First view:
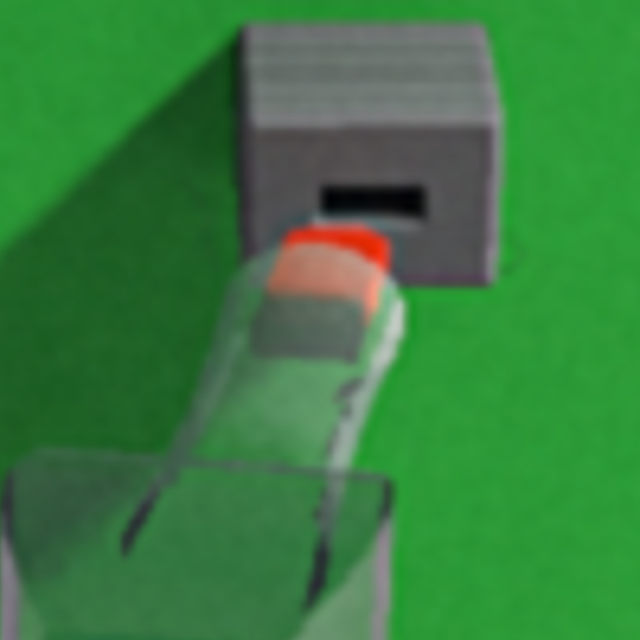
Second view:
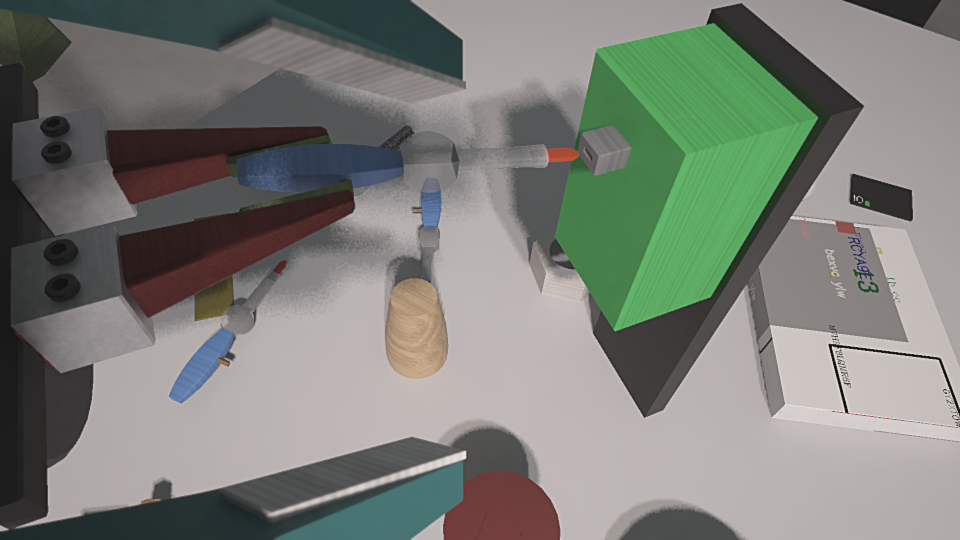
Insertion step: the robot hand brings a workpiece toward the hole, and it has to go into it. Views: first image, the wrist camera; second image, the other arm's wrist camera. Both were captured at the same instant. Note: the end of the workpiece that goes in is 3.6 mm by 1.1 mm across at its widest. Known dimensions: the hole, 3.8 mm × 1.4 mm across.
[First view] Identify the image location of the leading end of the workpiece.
(343, 233)
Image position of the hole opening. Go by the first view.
(371, 205)
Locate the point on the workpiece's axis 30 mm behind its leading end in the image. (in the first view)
(227, 549)
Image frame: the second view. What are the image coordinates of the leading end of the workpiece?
(577, 153)
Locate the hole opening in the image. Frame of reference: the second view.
(587, 154)
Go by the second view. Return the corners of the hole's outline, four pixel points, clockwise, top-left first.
(584, 147), (592, 157), (591, 161), (583, 151)
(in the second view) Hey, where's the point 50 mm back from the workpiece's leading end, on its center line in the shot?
(370, 165)
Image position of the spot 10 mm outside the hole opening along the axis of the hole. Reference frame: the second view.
(551, 164)
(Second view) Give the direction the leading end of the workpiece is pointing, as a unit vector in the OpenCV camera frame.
[0.96, -0.10, 0.26]
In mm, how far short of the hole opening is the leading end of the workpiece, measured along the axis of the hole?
2 mm
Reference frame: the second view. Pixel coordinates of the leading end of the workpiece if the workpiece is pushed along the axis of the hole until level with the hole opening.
(585, 151)
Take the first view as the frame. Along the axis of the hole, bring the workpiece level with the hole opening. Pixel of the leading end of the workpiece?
(340, 208)
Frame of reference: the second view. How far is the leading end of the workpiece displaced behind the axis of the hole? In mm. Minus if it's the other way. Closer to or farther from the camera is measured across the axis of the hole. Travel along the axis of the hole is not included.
1
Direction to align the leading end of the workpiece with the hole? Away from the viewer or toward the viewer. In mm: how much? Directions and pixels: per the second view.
Toward, 1 mm
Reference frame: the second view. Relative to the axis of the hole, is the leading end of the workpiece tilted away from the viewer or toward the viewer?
Toward
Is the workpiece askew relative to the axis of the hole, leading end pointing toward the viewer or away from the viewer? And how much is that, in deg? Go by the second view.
Toward, 2 degrees
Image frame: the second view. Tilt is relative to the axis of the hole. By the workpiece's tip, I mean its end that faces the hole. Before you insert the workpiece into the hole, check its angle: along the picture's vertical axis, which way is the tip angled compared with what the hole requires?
Down
